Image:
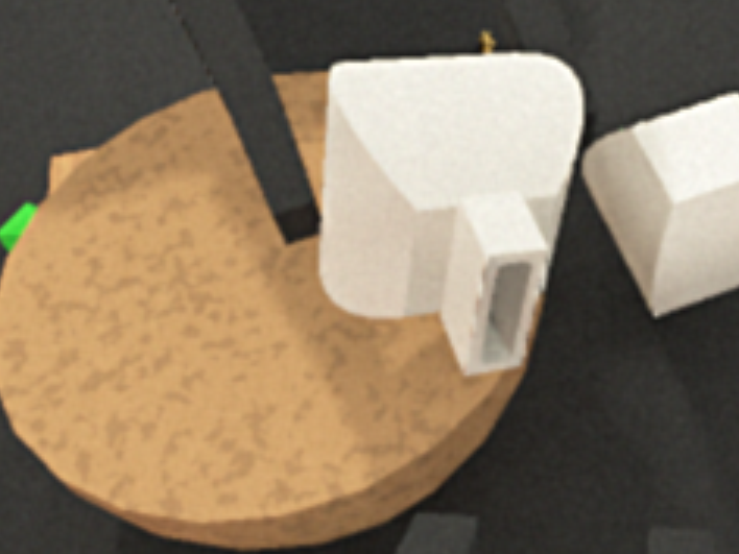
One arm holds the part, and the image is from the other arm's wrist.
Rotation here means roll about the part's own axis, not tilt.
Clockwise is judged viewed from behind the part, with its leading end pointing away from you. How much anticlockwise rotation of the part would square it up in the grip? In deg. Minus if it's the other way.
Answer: -17

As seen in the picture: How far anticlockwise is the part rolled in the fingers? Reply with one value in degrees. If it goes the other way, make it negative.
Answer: -17

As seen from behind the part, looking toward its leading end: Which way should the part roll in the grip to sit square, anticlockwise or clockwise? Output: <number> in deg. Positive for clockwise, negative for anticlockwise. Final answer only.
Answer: 17

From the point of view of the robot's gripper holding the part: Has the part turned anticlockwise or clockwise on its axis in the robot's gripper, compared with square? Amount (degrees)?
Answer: anticlockwise, 17 deg

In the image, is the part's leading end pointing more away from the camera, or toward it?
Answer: toward
